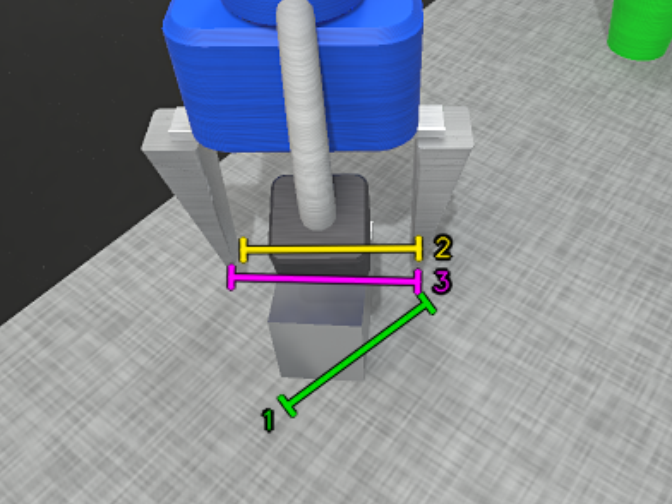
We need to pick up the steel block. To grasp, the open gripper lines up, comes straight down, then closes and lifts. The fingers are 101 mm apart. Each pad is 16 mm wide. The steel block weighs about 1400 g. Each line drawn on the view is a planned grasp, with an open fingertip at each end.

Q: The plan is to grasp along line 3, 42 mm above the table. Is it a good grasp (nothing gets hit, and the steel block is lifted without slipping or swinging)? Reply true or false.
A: true
